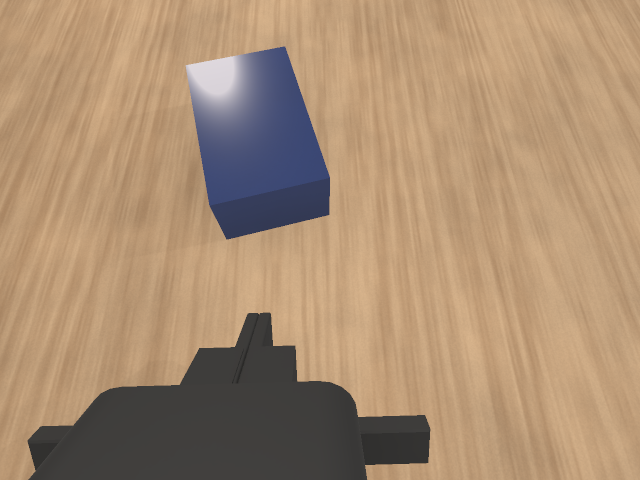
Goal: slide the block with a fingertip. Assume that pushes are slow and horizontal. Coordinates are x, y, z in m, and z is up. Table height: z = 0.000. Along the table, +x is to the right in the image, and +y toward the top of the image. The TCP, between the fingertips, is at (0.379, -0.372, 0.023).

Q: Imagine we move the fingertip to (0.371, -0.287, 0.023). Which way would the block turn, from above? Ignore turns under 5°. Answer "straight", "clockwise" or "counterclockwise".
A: straight

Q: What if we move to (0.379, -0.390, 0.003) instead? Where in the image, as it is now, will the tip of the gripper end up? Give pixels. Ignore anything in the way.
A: (265, 392)

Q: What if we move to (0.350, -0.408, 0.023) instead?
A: (175, 439)
